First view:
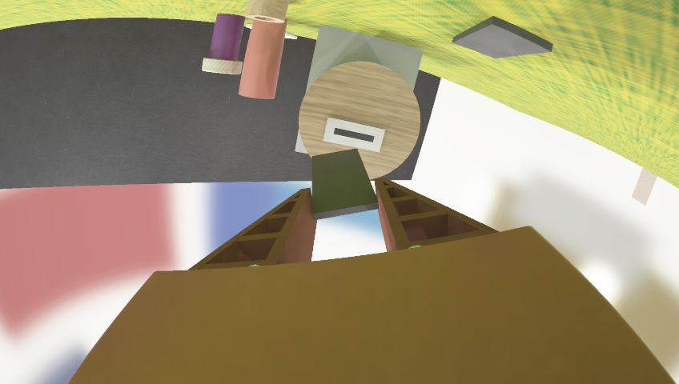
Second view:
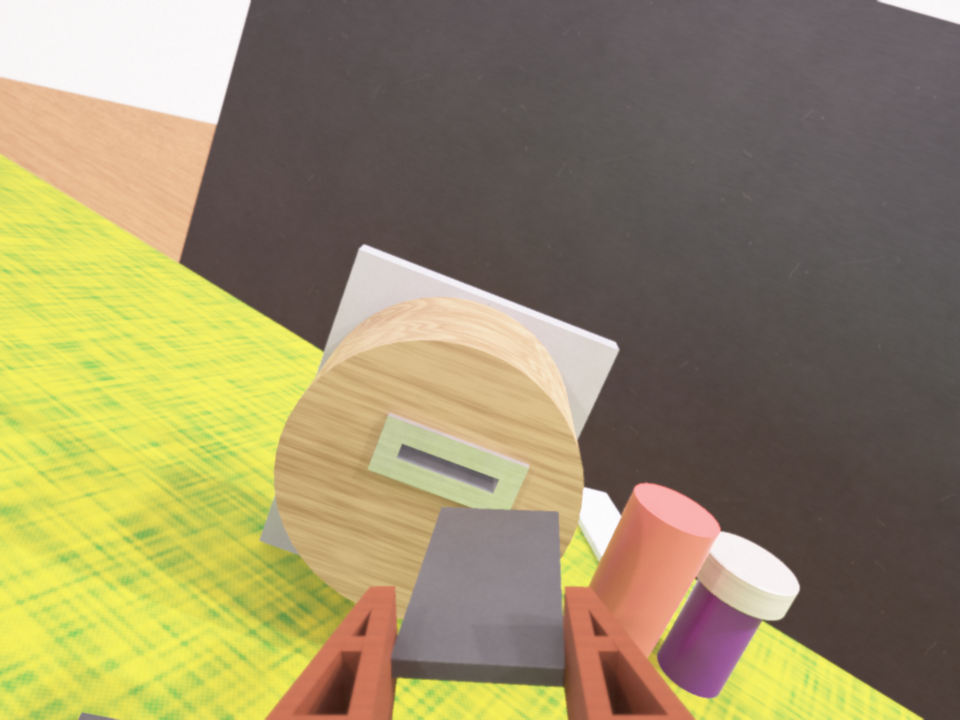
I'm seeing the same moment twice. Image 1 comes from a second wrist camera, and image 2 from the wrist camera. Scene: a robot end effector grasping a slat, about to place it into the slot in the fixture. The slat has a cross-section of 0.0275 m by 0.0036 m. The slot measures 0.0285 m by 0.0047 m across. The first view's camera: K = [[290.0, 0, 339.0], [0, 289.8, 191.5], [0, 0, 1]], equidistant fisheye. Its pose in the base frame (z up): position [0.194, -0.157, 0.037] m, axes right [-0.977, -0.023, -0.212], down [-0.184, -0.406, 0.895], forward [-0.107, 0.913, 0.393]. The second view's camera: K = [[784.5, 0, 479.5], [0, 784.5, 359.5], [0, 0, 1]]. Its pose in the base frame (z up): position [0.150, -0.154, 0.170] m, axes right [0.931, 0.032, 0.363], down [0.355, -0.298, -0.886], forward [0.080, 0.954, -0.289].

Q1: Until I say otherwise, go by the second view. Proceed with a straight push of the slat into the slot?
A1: No. Swing the slat's rear end 3° right and 5° farther from the camera, pivoting on its tip. Twist it 21° clockwise, as seen from its rear end. Shift the slat 14.1 mm left and 4.1 mm farther from the camera. Then slide it straight in.
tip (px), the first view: (334, 154)
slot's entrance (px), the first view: (354, 135)
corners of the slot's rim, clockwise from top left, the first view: (334, 127), (374, 136), (372, 142), (333, 134)
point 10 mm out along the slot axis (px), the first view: (355, 138)
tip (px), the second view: (499, 516)
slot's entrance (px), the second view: (447, 468)
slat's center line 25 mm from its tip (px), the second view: (492, 564)
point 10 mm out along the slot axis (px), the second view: (445, 485)
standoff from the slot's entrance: 31.3 mm
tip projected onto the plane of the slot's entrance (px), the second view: (500, 460)
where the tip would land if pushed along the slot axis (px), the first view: (334, 142)
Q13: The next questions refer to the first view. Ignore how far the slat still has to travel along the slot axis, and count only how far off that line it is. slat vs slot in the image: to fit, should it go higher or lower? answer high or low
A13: high
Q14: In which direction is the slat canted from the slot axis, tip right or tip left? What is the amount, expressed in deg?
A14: 4° left
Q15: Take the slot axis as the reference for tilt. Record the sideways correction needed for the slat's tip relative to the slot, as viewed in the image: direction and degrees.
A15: Right, 4°
